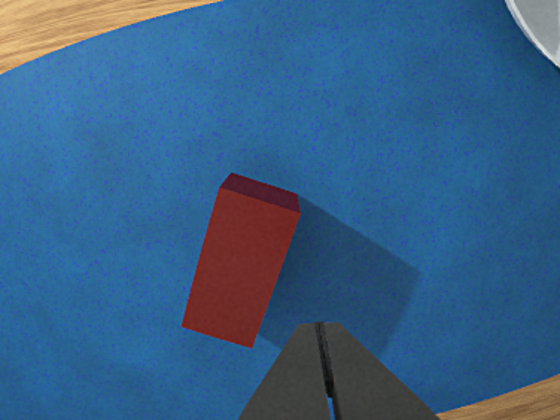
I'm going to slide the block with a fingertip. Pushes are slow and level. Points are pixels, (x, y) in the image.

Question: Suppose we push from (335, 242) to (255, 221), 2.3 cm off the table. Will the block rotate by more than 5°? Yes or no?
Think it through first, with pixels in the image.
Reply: In the image, it goes mostly left.
The center of mass is at (240, 258).
The push's line passes above the center of mass.
Pushing left, above the center of mass, turns it counterclockwise.
Answer: Yes
